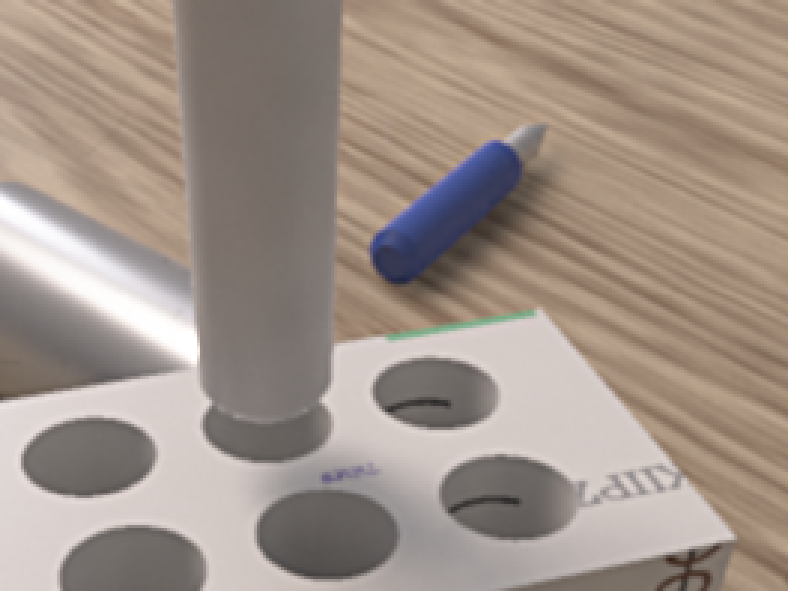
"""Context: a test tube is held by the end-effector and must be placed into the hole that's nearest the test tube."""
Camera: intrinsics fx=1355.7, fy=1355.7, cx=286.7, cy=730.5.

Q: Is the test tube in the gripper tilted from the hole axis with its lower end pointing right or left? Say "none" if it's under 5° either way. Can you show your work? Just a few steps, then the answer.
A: Lower end at (265, 382)
30 mm back along its center line: (259, 101)
If it were straight, that would be at (263, 85)
The difference has a component of 3.5 px left
At about 11.5 px/mm, that's 3.5 / 11.5 = 0.3 mm
Its back end leans asin(0.3 / 30) = 1° that way, so its lower end points right
Final answer: none
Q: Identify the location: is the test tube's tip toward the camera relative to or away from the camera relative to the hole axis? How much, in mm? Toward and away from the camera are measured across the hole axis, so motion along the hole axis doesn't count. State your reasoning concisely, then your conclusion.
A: Lower end at (265, 382), hole at (267, 423)
Gap along the axis ≈ 9.9 mm
Pushed straight in, it lands at (266, 460)
Its miss has a component of 37.2 px toward the camera
Scale that way ≈ 5.31 px/mm
Offset = 37.2 / 5.31 = 7.0 mm
Final answer: Toward, 7.0 mm
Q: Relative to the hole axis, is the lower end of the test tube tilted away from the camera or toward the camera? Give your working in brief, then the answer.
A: If it were straight, the test tube would be seen about 57° from end-on
It's seen about 51° from end-on
Its back end leans 57 - 51 = 6° toward the camera, so its lower end points away from the camera
Final answer: Away
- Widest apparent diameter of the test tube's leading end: 120 px
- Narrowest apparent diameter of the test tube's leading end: 77 px
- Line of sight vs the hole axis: 56°
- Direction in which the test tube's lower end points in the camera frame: [0.00, 0.60, 0.80]
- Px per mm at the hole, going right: 8.9
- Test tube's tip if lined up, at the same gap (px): (267, 345)
